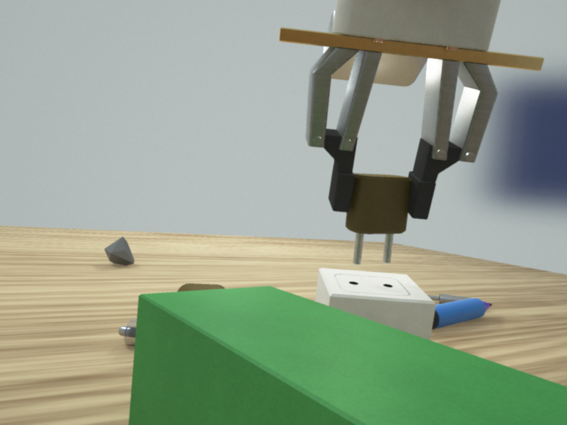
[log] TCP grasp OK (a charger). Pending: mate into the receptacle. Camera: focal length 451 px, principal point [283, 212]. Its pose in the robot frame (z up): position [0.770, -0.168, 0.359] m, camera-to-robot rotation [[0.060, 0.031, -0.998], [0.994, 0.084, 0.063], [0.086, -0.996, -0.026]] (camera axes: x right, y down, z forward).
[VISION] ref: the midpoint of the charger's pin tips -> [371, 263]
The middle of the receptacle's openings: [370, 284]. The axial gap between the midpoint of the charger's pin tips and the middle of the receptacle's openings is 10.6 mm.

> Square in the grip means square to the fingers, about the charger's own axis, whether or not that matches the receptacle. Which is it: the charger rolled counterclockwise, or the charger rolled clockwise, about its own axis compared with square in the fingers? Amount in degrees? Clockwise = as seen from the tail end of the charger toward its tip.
Counterclockwise, 19°
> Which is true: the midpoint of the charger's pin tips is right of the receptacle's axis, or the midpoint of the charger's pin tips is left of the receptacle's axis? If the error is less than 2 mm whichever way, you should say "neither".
neither
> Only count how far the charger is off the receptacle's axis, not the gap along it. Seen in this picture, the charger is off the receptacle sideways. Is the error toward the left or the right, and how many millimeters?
Toward the left, 1 mm
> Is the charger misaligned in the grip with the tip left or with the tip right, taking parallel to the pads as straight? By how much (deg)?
Right, 2°
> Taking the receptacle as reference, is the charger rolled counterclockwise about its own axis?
Yes
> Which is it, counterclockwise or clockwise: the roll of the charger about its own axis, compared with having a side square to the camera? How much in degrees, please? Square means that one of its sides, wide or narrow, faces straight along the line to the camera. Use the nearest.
Counterclockwise, 34°
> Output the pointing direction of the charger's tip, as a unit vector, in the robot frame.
[-0.14, 0.02, -0.99]
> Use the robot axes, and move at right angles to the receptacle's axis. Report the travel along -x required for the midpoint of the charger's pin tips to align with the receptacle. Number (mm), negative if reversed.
-4
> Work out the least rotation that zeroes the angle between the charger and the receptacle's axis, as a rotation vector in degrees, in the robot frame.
[-1, 1, 0]
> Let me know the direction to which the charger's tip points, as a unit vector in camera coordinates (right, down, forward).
[-0.07, 0.98, 0.16]
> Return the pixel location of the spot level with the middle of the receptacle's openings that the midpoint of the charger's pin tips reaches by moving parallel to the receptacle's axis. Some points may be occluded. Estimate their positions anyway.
[369, 281]
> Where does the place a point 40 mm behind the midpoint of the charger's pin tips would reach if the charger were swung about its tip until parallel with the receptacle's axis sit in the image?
[381, 191]
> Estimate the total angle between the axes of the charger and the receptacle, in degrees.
1°
